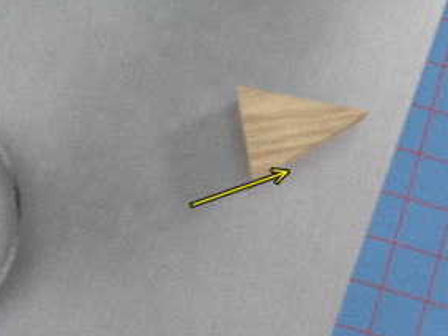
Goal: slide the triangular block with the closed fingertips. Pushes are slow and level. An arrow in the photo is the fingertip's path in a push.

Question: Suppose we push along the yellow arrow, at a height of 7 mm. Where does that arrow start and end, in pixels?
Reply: From (192, 205) to (286, 172)

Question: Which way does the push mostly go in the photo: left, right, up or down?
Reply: right

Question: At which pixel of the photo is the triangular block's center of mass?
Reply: (284, 131)

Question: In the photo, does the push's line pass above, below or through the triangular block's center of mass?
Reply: Below it

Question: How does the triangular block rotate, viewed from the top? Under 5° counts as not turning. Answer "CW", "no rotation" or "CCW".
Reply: CCW
